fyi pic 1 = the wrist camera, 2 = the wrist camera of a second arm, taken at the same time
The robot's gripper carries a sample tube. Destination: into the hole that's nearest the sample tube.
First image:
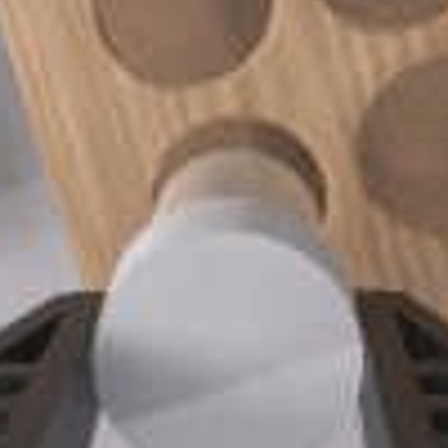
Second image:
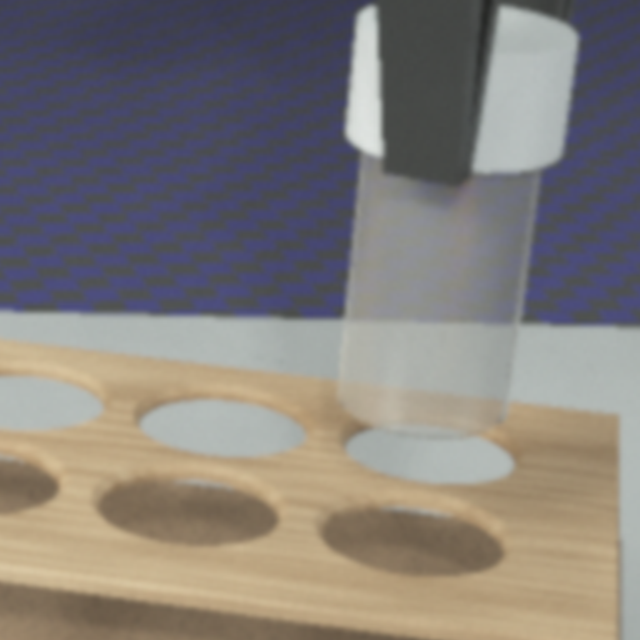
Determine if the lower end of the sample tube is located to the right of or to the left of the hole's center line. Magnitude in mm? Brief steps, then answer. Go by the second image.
Tip at (421, 409), hole at (414, 532)
Gap along the axis ≈ 17.4 mm
Pushed straight in, it lands at (406, 532)
Its miss has a component of 7.1 px left
Scale that way ≈ 7.7 px/mm
Offset = 7.1 / 7.7 = 0.9 mm
So: left, 0.9 mm
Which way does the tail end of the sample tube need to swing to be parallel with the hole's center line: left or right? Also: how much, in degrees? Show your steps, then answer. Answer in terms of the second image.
Tip at (421, 409)
20 mm back along its center line: (439, 259)
If it were straight, that would be at (439, 259)
The difference has a component of 0.2 px right
At about 8.13 px/mm, that's 0.2 / 8.13 = 0.0 mm
Its tail end leans asin(0.0 / 20) = 0° that way
So: 0 deg
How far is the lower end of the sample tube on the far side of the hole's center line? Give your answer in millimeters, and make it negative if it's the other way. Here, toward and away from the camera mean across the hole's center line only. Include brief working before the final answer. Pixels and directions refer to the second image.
The second image: tip at (421, 409), hole at (414, 532)
The first image: tip at (236, 229), hole at (243, 203)
Let g be the gap along the axis, d the offset away from the second image's camera, and s the offset to the right in the second image
s ≈ -0.9 mm
In the second image it looks 15.7 mm out along the axis: 0.91 g + 0.42 d = 15.7
In the first image it looks -0.7 mm across the axis (right is positive): 0.93 d + 0.36 s = -0.7
Solving: g = 17.4 mm, d = -0.4 mm
So: -0.4
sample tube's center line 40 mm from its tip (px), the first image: (229, 331)
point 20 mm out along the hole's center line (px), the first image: (240, 240)
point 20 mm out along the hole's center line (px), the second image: (431, 390)
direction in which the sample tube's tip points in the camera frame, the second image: [-0.06, 0.90, 0.43]
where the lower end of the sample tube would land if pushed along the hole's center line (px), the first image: (238, 197)
